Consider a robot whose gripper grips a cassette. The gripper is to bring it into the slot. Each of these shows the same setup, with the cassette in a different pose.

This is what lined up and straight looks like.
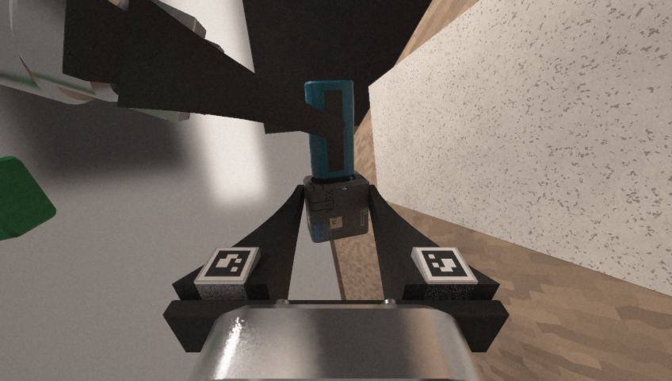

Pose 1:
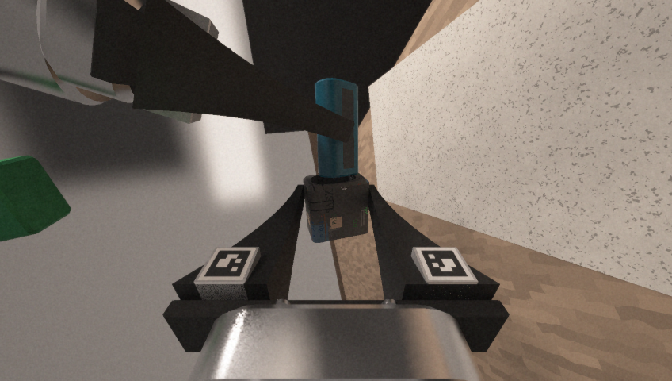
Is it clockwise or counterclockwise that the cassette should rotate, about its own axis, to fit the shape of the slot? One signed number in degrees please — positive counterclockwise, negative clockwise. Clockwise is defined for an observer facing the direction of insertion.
-31
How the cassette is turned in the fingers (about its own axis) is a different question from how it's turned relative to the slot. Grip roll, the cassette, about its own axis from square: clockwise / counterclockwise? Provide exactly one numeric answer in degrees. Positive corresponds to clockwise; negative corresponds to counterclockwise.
-30
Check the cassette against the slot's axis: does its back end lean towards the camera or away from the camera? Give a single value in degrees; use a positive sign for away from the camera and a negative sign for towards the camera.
12
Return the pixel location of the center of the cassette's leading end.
[338, 175]
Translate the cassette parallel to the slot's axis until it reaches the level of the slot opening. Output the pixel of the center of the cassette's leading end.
[339, 179]

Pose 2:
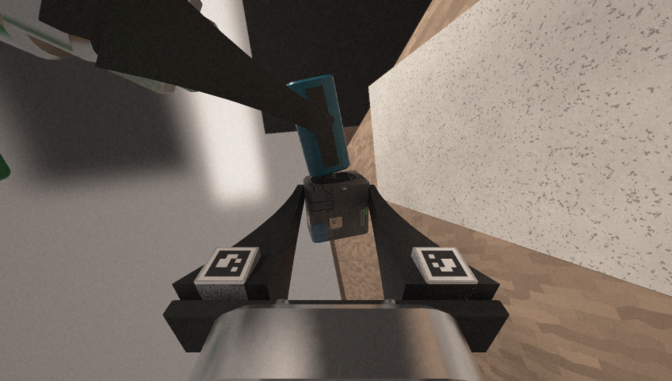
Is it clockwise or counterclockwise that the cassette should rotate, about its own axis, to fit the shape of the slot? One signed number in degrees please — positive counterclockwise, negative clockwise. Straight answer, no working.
-2
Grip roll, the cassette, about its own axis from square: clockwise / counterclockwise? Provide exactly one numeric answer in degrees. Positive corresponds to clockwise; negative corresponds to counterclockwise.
-1
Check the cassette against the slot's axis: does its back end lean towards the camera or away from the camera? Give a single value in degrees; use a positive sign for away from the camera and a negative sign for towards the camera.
0
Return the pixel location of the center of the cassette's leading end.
[329, 170]
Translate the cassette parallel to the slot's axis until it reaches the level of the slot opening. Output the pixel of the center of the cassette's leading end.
[330, 177]

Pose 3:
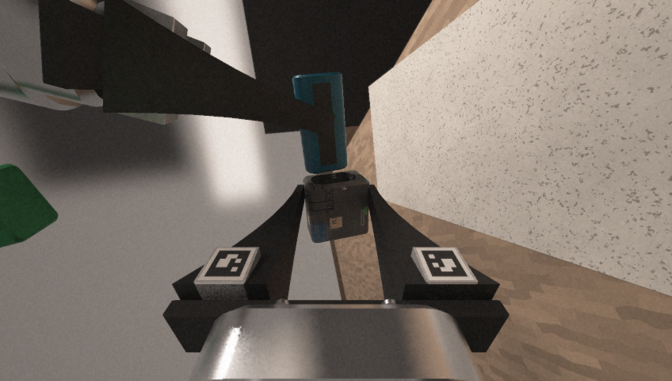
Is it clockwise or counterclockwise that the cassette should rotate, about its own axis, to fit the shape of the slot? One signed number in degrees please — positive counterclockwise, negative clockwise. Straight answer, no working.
0
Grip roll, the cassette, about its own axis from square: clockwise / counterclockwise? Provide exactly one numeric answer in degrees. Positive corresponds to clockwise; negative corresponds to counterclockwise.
0
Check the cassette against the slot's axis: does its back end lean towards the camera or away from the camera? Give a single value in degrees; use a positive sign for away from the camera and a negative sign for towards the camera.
-2
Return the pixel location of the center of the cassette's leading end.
[326, 167]
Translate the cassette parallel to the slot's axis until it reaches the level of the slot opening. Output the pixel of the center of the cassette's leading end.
[327, 177]

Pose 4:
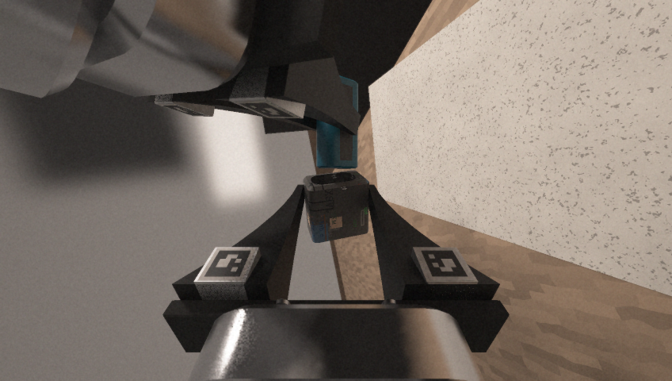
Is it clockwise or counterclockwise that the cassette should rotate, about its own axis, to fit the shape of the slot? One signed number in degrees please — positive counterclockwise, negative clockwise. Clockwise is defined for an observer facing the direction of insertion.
-23
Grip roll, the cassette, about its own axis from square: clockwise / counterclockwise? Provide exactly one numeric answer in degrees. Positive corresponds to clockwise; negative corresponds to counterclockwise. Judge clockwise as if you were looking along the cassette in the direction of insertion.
19
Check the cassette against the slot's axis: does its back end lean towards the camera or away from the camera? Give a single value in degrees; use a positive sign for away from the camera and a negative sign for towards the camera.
19
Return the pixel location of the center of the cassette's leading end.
[337, 168]
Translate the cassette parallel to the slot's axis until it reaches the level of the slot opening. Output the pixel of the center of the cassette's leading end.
[337, 177]

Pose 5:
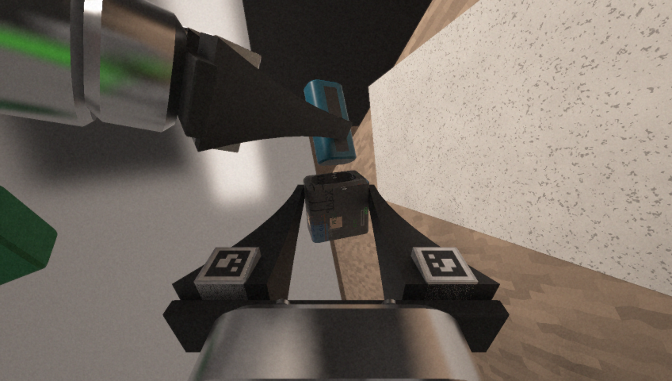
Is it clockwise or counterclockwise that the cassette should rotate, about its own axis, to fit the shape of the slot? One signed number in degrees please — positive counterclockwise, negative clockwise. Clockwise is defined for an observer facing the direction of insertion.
-19
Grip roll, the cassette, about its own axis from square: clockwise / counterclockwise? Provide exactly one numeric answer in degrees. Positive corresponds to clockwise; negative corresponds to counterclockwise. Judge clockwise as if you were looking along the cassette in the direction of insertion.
6
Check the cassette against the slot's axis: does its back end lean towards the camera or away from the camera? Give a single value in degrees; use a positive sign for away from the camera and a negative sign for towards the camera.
28
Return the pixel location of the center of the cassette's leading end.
[337, 162]
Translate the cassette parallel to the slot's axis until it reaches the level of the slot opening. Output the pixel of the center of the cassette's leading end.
[338, 172]

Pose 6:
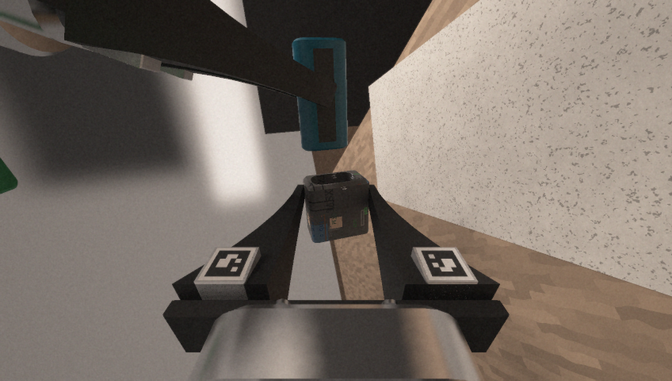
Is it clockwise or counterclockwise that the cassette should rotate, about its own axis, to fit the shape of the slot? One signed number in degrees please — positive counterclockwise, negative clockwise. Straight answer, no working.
0
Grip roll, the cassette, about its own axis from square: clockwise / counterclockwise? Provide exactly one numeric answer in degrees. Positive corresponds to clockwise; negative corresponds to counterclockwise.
0
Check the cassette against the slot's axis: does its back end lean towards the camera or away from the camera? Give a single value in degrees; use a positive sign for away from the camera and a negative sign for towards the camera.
0
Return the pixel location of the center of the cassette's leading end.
[324, 147]
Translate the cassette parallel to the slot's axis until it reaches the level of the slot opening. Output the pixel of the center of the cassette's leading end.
[326, 180]

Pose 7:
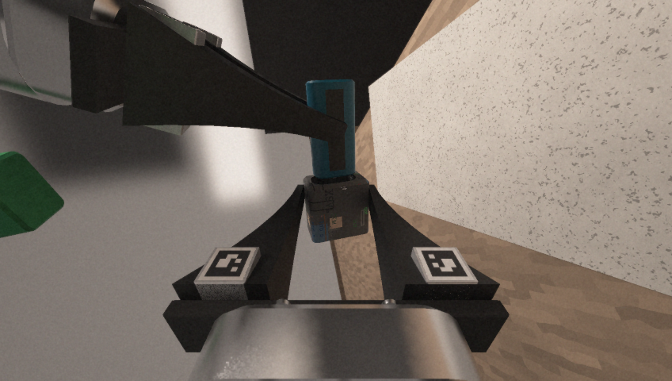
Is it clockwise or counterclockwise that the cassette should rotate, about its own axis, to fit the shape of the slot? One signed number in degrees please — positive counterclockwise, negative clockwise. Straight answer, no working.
0
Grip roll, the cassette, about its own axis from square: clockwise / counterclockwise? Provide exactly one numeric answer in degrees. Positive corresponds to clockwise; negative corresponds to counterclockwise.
0
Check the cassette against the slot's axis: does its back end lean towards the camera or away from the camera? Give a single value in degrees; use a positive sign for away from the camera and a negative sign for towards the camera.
0
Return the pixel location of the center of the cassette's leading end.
[334, 173]
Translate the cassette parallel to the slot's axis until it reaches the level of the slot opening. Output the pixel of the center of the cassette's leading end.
[334, 177]
